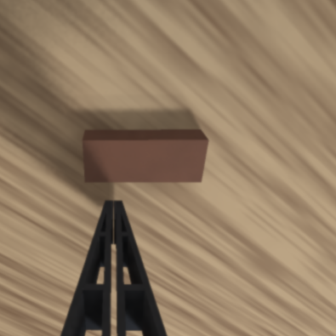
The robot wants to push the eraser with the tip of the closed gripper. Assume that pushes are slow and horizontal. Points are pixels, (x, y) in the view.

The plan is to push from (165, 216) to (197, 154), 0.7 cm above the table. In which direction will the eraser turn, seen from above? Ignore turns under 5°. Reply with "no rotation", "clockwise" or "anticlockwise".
anticlockwise
